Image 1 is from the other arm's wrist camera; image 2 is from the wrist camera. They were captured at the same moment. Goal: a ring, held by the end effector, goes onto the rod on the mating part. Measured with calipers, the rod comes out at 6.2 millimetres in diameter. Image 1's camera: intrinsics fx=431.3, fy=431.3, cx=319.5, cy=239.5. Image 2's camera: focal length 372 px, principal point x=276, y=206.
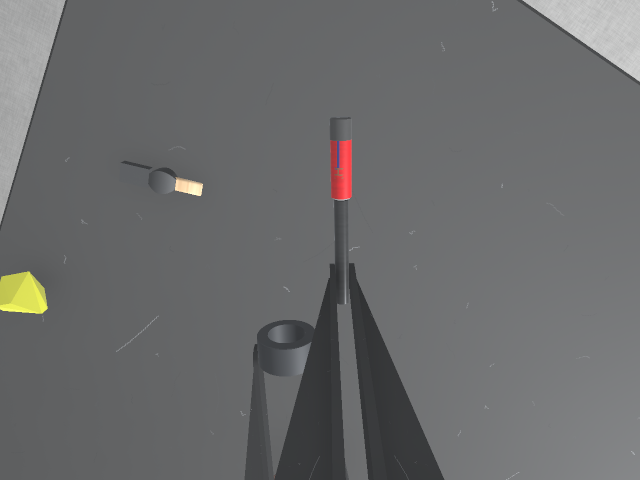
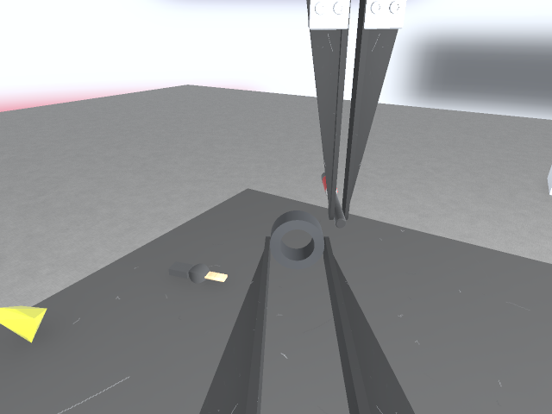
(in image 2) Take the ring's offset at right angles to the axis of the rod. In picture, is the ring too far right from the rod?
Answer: No
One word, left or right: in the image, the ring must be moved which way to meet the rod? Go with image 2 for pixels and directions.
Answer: right
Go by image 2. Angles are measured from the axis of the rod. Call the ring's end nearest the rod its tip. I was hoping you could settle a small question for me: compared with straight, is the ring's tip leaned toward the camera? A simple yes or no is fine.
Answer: No
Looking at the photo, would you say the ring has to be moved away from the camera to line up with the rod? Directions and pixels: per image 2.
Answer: Yes
